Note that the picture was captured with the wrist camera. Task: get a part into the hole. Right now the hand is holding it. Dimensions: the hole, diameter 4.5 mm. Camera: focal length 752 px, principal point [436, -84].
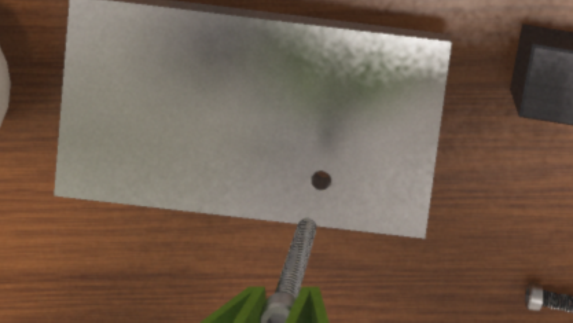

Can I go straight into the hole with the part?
Yes. It's lined up and straight, so slide it straight in.
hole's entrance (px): [320, 181]
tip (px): [307, 226]
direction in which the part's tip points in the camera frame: [-0.01, -0.11, 0.99]

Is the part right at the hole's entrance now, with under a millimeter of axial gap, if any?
no
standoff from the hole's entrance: 19.6 mm
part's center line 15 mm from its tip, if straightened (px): [293, 270]
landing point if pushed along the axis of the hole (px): [320, 181]
